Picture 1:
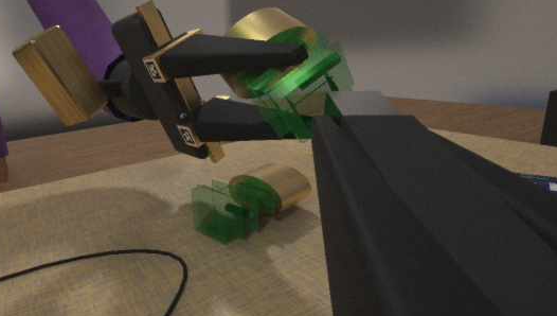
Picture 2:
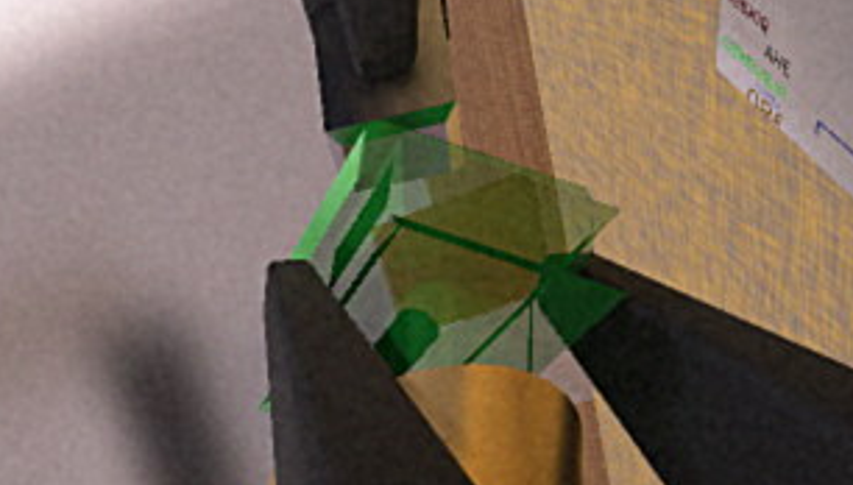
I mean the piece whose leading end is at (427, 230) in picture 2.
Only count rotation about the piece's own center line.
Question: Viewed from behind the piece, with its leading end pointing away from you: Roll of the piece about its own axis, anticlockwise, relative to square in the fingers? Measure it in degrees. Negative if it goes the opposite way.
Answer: -13
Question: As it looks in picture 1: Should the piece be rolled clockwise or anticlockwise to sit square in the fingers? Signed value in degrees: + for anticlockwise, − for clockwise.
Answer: -13
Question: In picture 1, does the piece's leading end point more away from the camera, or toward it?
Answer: Toward
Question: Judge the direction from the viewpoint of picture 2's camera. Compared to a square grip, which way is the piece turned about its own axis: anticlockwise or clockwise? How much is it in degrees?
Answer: 13° clockwise
